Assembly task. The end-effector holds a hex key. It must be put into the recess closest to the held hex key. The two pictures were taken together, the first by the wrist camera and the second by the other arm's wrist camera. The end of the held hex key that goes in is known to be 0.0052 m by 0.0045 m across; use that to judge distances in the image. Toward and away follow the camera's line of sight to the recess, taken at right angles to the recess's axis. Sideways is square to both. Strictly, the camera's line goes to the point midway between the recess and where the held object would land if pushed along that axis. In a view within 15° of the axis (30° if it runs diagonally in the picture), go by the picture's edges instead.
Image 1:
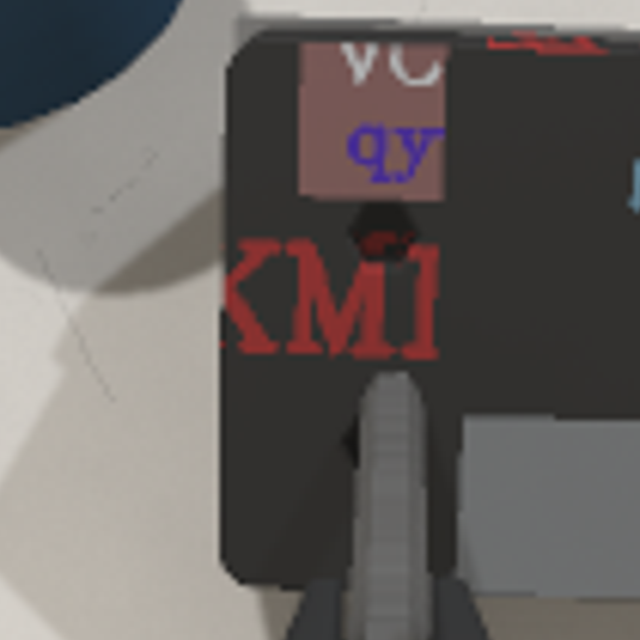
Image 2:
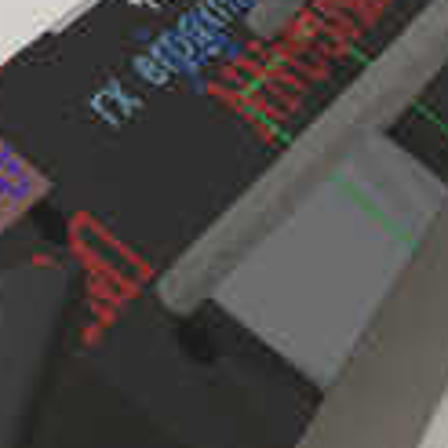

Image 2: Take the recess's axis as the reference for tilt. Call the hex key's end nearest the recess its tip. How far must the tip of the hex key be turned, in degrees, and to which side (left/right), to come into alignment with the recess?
4 degrees, right

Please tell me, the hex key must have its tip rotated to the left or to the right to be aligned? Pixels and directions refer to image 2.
To the right.

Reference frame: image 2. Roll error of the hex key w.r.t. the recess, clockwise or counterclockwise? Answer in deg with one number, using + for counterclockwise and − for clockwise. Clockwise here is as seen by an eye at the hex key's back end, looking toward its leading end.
2

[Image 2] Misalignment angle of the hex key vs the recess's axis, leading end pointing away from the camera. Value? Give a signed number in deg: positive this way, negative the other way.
0

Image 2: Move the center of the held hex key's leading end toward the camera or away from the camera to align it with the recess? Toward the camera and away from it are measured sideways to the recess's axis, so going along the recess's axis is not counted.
toward

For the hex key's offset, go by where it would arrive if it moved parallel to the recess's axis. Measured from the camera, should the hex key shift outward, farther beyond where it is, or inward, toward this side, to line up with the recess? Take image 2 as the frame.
Inward
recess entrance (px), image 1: (376, 447)
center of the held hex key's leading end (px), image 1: (392, 396)
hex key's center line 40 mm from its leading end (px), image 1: (389, 594)
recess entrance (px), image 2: (200, 342)
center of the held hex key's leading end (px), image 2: (173, 298)
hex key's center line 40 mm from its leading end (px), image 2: (418, 51)
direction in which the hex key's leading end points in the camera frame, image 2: [-0.63, 0.63, 0.46]
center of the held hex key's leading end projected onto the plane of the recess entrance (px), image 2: (166, 305)
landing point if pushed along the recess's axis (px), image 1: (392, 392)
